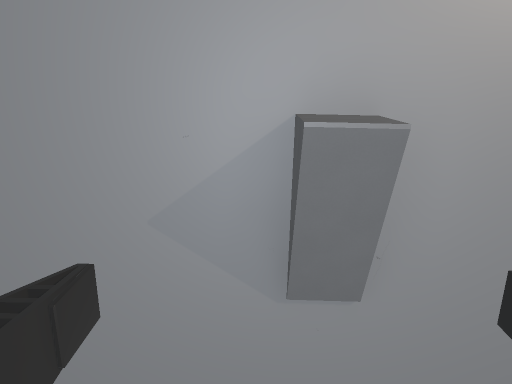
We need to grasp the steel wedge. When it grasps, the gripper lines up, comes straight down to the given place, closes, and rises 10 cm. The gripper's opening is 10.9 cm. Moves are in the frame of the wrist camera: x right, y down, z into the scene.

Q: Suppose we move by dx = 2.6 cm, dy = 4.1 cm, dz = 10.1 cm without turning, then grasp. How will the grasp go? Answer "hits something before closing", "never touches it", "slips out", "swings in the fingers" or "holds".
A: never touches it

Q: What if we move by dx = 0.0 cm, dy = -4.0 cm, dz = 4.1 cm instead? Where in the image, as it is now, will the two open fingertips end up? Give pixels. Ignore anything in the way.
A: (142, 157) and (430, 160)

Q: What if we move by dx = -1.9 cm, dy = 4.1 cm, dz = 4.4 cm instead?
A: (96, 365) and (377, 371)

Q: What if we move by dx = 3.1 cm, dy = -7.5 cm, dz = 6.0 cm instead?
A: (228, 80) and (482, 82)

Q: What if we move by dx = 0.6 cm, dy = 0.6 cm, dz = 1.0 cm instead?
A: (132, 303) and (500, 309)

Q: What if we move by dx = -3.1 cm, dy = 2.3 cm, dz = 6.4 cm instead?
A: (89, 305) and (336, 309)

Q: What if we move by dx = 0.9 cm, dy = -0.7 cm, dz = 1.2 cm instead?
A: (145, 256) and (506, 262)

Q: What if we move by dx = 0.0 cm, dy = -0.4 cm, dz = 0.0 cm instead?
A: (97, 275) and (501, 281)
